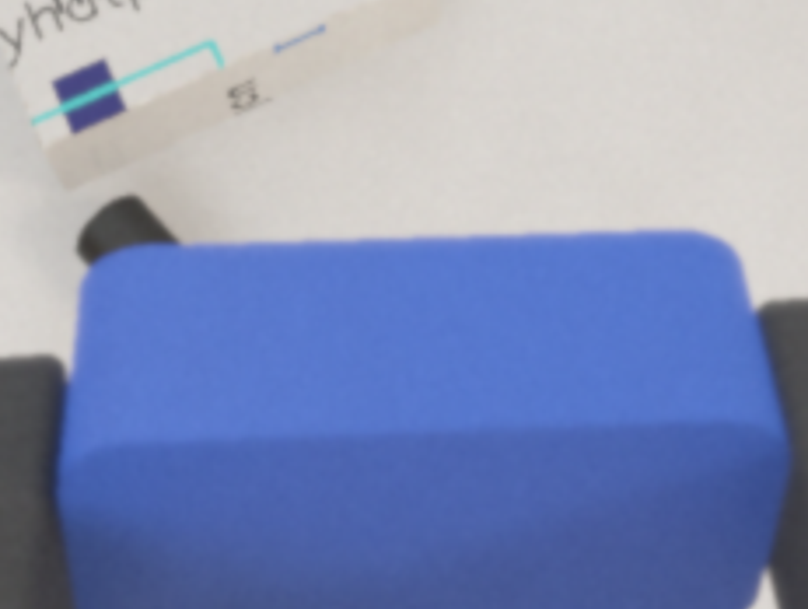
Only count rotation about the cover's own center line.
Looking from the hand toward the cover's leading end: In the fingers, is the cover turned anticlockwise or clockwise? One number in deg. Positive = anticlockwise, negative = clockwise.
-4

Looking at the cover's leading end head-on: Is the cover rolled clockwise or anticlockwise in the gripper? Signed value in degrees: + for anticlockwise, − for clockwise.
4

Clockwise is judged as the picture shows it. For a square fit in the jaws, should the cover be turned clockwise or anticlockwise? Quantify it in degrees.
4° anticlockwise
